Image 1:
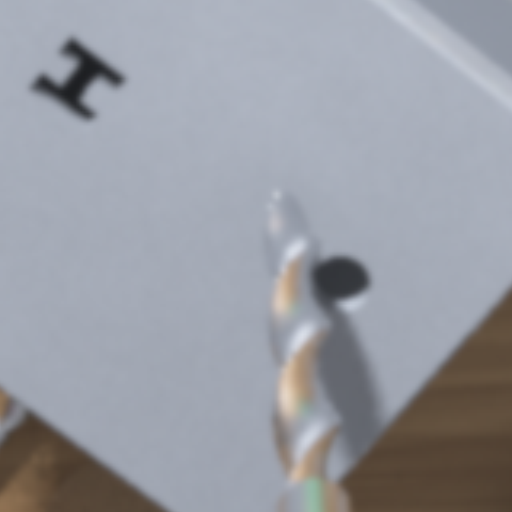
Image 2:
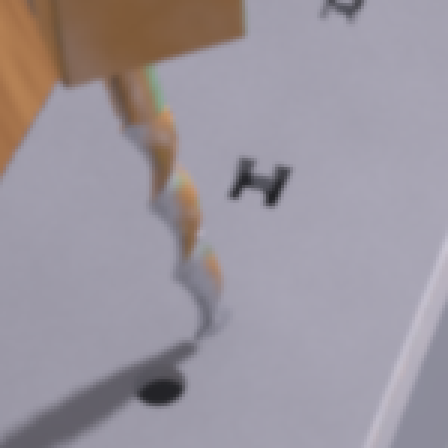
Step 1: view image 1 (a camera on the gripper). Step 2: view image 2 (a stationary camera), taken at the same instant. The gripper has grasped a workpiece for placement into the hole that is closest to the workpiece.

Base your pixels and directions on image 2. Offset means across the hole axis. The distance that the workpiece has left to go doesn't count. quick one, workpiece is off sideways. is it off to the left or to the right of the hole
to the right
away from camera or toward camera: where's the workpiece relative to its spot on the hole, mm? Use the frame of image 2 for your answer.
away from camera, 4.9 mm
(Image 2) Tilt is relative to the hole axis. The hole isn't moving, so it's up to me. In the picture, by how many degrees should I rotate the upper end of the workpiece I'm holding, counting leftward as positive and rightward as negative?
-6°
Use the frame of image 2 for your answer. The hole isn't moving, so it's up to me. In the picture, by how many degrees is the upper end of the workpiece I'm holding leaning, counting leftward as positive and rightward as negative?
6°
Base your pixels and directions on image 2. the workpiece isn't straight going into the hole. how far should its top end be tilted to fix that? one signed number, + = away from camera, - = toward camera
+8°
